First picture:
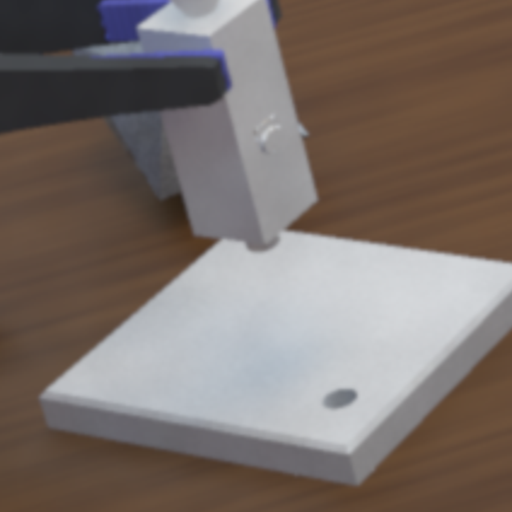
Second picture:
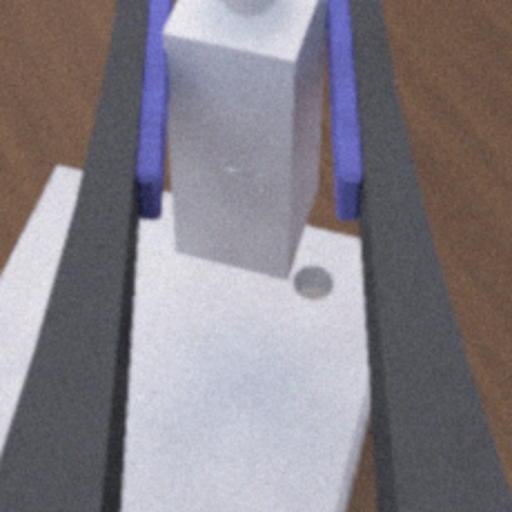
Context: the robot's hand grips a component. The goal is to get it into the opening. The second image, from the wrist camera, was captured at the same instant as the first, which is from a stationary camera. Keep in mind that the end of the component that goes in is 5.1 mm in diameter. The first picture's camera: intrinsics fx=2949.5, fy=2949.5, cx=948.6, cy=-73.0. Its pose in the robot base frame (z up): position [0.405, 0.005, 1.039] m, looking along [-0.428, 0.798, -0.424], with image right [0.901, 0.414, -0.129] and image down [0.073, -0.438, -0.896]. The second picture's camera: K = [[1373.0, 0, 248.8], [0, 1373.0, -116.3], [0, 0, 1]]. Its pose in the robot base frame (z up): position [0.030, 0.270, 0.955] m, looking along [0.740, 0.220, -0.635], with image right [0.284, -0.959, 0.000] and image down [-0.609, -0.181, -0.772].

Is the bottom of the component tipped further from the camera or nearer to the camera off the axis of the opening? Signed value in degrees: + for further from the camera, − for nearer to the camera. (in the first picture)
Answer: 0
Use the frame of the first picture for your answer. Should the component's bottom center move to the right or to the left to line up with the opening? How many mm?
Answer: 5.1 mm right
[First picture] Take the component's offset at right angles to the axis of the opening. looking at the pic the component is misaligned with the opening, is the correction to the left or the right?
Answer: to the right
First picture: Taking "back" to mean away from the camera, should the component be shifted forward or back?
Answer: forward
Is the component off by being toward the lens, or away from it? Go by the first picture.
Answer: Away from the lens, 12.4 mm.
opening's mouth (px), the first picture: (340, 398)
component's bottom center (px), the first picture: (263, 244)
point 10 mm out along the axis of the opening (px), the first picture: (325, 343)
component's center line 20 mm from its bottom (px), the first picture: (232, 129)
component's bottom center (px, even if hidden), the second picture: (248, 244)
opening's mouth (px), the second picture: (313, 282)
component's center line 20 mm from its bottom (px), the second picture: (247, 132)
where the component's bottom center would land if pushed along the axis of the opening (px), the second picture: (248, 350)
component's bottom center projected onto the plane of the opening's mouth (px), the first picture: (296, 367)
